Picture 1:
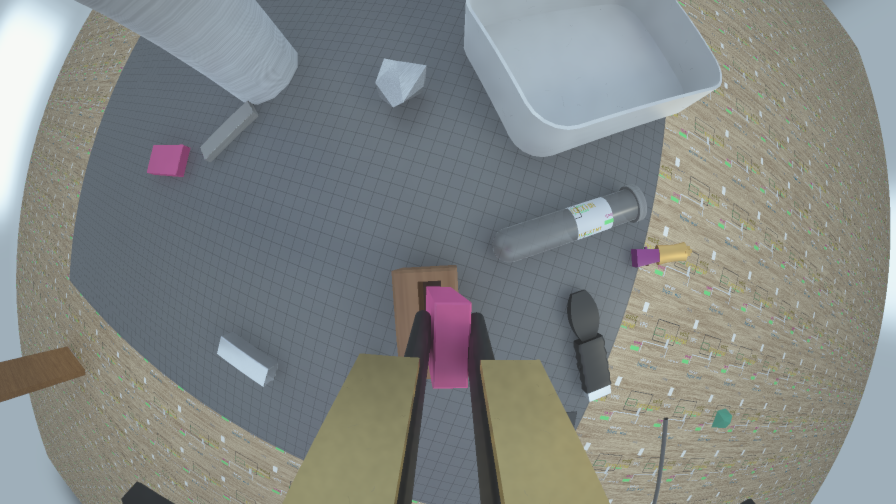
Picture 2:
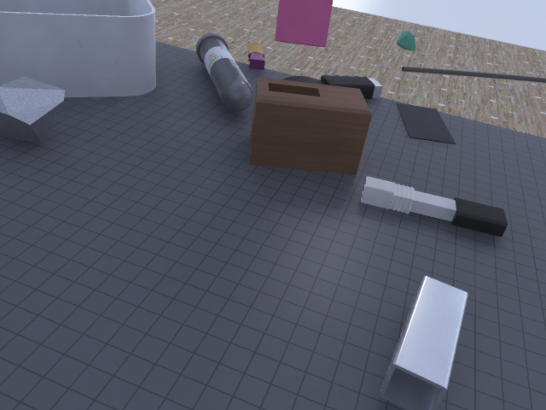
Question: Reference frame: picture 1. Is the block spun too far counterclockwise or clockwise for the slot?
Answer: Clockwise
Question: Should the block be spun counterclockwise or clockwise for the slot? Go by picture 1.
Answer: Counterclockwise
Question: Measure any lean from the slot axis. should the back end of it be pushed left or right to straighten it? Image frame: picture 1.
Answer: left
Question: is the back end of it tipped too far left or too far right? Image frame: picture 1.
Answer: right
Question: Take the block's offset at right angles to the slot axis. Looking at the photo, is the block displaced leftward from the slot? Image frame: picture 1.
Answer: No
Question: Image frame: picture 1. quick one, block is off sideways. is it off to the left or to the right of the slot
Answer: to the right
